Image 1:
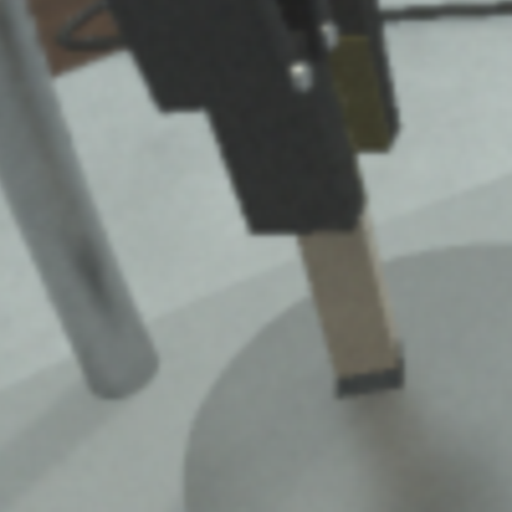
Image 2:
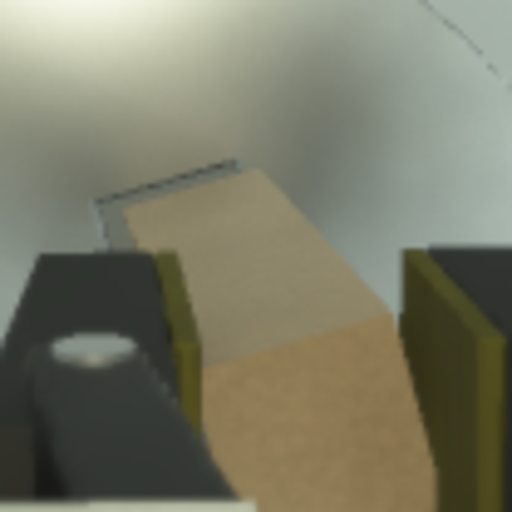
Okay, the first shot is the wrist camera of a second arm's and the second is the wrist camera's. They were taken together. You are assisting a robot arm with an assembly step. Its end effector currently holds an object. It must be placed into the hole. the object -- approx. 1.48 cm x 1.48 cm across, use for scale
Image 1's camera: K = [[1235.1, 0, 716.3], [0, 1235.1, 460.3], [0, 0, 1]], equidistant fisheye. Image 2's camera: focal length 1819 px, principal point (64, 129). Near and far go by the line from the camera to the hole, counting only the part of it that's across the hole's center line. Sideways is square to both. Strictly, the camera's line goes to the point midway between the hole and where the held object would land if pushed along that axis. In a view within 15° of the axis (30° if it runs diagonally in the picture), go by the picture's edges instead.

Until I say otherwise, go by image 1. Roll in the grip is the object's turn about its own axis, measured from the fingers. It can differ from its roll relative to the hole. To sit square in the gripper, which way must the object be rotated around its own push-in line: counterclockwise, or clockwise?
It must be rotated clockwise, by 15 degrees.
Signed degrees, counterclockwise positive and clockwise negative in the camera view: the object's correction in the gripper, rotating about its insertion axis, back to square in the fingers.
-15°
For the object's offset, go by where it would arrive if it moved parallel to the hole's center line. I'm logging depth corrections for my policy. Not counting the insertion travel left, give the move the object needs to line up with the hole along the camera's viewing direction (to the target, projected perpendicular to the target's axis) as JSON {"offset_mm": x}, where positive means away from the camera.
{"offset_mm": -2.3}
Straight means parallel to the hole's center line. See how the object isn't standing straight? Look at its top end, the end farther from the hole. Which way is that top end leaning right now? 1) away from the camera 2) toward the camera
1
